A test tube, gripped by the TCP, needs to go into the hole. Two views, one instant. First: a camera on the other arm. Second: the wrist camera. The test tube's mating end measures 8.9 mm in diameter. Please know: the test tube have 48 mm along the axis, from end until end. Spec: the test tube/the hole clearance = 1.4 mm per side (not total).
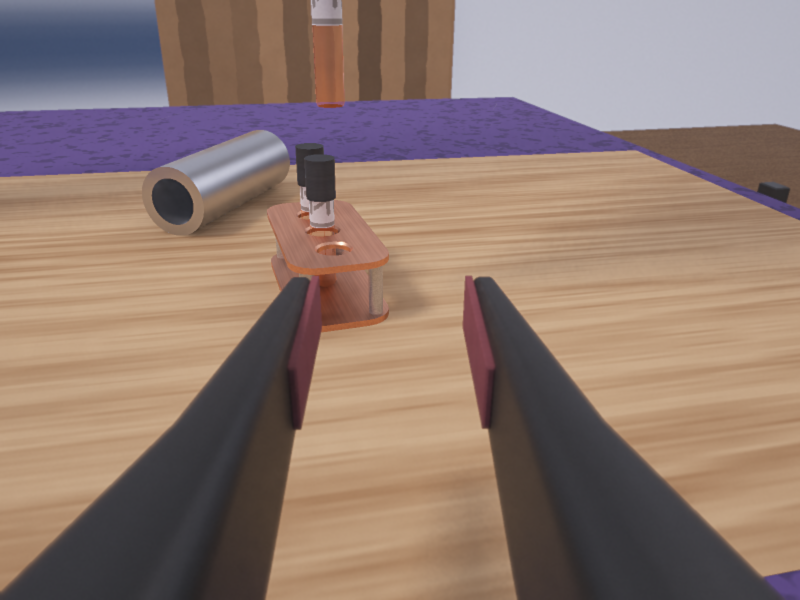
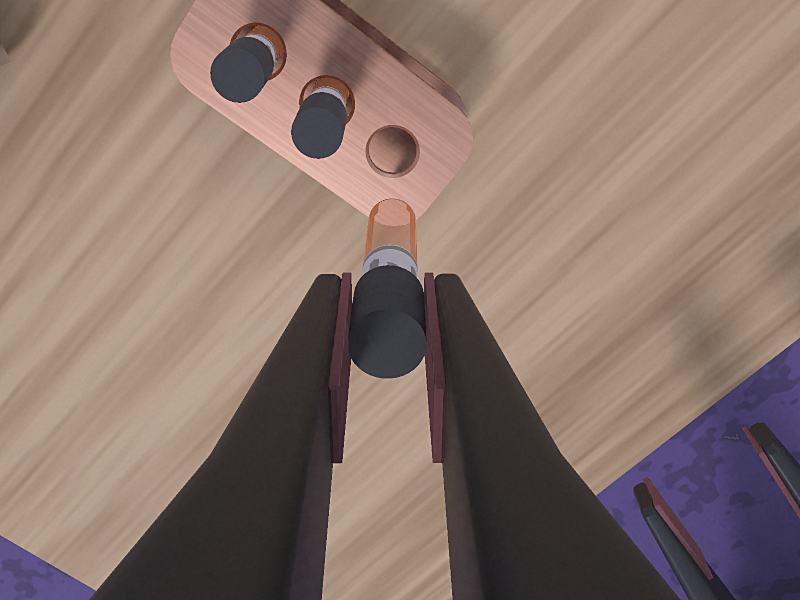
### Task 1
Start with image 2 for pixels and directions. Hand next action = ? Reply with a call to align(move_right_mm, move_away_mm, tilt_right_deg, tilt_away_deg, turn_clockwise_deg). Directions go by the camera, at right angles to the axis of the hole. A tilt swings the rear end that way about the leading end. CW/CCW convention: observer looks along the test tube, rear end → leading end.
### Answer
align(-0.1, 0.8, 1, 0, 0)

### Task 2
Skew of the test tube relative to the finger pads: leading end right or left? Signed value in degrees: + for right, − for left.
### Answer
+1

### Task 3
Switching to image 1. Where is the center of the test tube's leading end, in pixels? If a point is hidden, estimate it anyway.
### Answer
(330, 105)

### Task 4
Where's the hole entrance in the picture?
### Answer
(333, 248)

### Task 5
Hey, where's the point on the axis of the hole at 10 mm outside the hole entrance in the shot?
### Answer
(332, 220)

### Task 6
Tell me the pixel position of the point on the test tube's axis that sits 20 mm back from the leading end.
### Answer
(327, 37)

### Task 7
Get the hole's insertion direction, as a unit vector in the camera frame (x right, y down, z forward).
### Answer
[-0.01, 0.90, 0.43]

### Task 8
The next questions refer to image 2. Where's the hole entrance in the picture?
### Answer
(392, 151)

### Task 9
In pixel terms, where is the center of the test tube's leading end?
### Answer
(392, 219)

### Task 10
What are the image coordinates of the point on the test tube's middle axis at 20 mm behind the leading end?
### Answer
(390, 261)

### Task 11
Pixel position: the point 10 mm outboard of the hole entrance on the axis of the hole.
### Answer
(392, 164)

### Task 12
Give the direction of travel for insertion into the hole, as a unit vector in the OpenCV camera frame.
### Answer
[0.00, -0.44, 0.90]

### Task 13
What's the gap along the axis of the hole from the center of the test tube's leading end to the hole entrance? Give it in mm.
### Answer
47.7 mm

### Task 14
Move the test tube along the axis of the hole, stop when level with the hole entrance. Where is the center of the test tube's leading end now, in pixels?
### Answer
(393, 148)

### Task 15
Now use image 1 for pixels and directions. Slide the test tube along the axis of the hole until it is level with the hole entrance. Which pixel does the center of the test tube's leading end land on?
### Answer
(335, 247)
